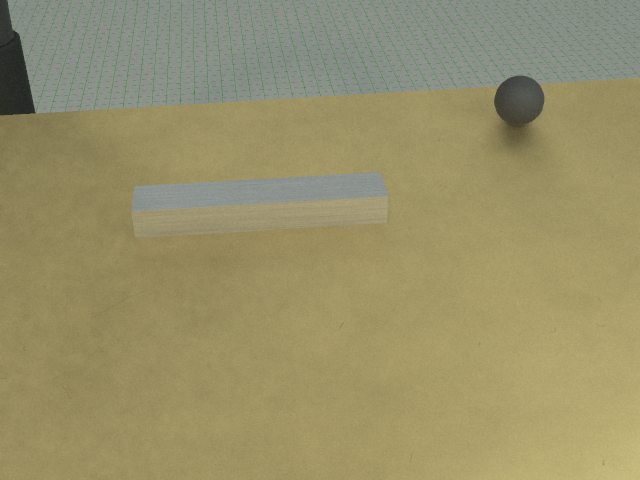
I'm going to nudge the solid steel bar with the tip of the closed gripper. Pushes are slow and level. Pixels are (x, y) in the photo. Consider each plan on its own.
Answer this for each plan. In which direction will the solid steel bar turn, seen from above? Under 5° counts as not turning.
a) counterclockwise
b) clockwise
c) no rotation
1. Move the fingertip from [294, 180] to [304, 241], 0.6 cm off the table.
b
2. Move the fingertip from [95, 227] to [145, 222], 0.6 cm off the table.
c
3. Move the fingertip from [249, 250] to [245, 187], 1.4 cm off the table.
b
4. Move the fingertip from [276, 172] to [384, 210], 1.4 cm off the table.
b
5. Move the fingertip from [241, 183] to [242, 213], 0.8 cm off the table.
a
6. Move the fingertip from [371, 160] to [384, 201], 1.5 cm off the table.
b
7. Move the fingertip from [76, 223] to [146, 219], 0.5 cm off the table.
c
